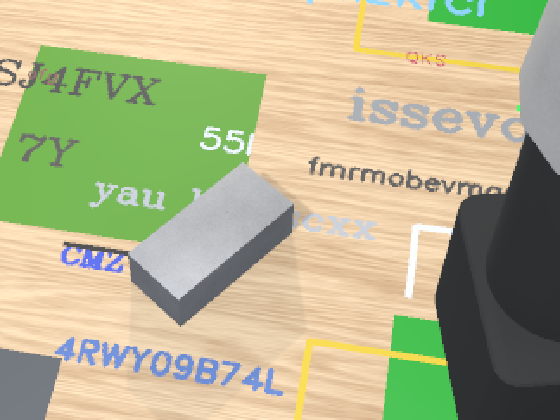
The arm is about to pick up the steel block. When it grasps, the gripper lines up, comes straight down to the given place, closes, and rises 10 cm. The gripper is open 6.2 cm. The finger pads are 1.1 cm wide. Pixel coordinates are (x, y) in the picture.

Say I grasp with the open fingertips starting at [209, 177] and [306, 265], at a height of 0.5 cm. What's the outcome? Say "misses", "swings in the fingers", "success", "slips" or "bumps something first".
success
